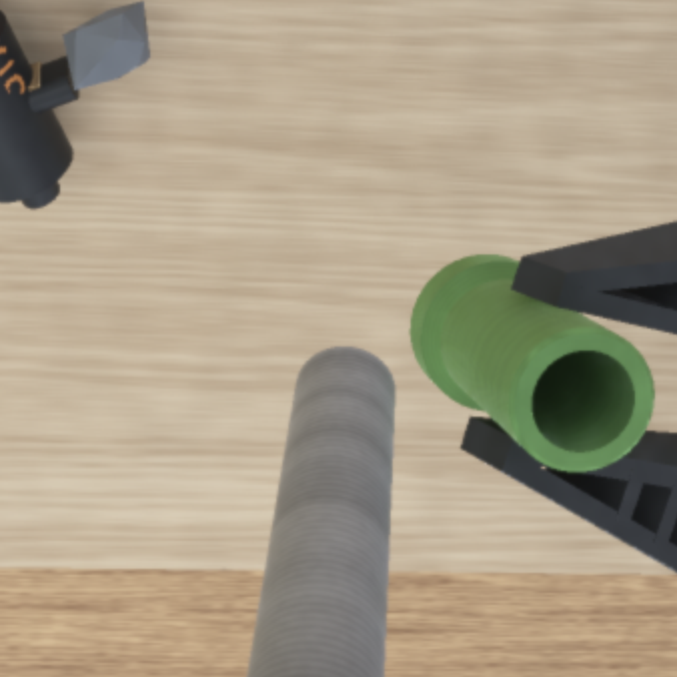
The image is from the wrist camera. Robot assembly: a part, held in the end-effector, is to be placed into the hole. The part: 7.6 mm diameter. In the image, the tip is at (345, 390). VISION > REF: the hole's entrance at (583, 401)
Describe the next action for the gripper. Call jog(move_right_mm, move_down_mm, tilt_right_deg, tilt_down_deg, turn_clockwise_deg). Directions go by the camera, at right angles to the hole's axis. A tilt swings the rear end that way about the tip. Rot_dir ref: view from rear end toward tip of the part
jog(19.1, 1.5, 12, -16, 0)
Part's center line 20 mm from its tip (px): (329, 543)
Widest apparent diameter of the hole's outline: 106 px
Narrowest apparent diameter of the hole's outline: 98 px
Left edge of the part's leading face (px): (295, 386)
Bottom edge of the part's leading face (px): (345, 433)
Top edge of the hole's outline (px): (586, 350)
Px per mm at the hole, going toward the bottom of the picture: 12.4
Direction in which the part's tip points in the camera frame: [0.15, -0.44, 0.88]
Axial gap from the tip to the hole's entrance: 1.4 mm
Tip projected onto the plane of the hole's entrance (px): (342, 385)
